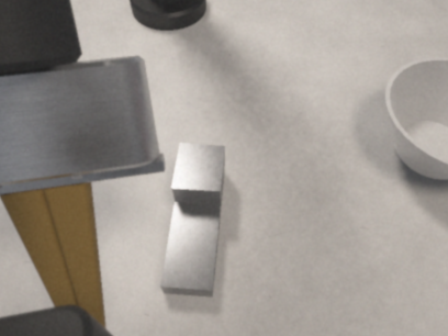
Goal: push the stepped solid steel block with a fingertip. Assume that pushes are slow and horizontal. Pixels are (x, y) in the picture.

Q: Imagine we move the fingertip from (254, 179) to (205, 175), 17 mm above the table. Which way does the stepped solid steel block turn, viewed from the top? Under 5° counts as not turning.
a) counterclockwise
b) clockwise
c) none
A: a
